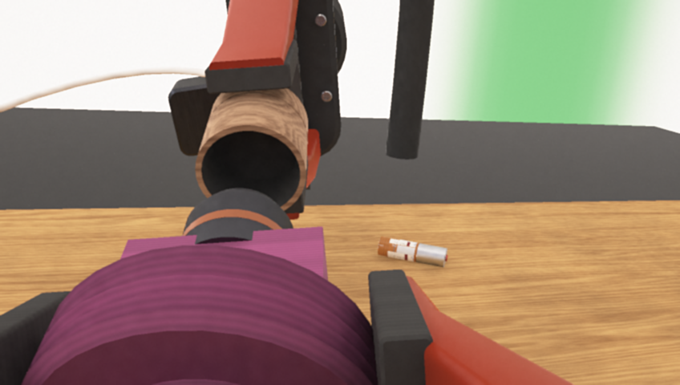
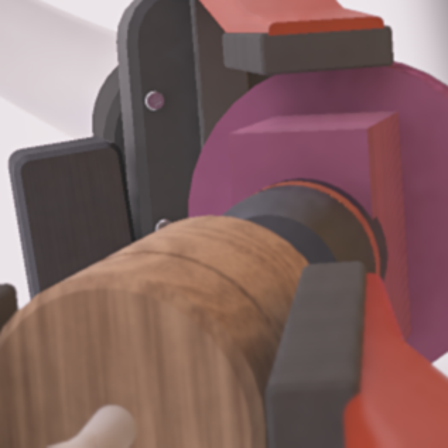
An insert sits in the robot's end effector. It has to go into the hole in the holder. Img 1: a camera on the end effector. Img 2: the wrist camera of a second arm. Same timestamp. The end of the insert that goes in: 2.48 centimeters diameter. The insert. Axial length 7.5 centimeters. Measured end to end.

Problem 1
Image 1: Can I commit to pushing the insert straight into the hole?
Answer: Yes. It's lined up and straight, so slide it straight in.
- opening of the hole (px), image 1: x=251, y=174
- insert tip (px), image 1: x=242, y=224
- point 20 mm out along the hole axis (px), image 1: x=243, y=220
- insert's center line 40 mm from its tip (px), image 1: x=219, y=359
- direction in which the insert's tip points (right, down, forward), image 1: [-0.03, -0.57, 0.82]
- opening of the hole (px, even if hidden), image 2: x=218, y=335
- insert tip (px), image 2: x=271, y=286
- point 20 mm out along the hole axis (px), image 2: x=268, y=290
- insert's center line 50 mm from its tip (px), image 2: x=352, y=216
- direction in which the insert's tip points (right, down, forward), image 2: [-0.19, 0.10, -0.98]
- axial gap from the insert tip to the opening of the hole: 21.6 mm
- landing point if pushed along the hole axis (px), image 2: x=218, y=334
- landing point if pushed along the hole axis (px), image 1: x=250, y=173
